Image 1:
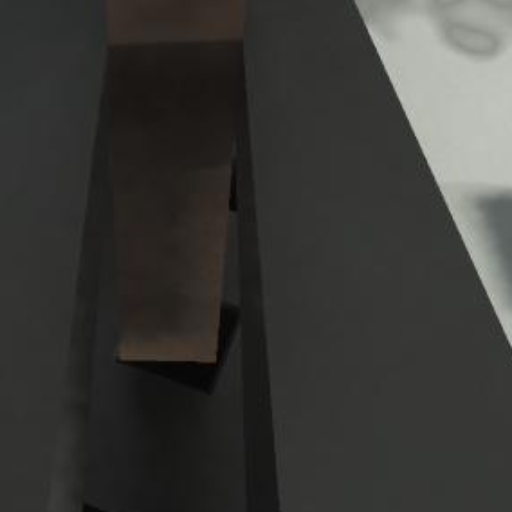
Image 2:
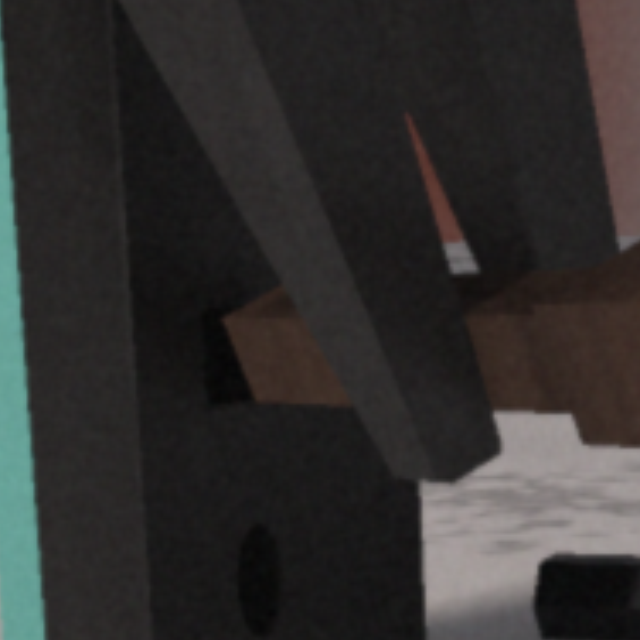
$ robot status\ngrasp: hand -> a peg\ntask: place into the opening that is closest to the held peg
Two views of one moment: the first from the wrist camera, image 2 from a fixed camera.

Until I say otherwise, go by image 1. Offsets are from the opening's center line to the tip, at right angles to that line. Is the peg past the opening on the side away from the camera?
No

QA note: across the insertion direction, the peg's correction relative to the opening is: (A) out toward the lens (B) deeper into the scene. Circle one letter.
B

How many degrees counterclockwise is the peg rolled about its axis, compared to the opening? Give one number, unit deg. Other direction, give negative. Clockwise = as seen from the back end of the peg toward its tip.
20

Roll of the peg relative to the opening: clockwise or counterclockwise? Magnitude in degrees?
counterclockwise, 20 deg
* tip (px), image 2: (273, 340)
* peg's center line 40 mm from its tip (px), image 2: (578, 341)
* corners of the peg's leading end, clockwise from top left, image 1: (125, 279), (214, 281), (215, 363), (119, 361)
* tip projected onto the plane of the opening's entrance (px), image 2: (253, 338)
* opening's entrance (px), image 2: (248, 353)
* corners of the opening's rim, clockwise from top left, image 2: (205, 309), (286, 300), (290, 395), (210, 406)
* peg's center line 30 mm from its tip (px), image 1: (175, 40)
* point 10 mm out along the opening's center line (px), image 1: (182, 255)
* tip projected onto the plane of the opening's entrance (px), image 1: (168, 342)
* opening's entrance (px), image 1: (179, 333)

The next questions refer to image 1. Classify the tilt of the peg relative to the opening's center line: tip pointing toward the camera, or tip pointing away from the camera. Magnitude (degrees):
away, 3 deg

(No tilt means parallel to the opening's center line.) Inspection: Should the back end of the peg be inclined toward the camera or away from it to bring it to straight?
The back end should be inclined 3° away from the camera.
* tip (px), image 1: (168, 320)
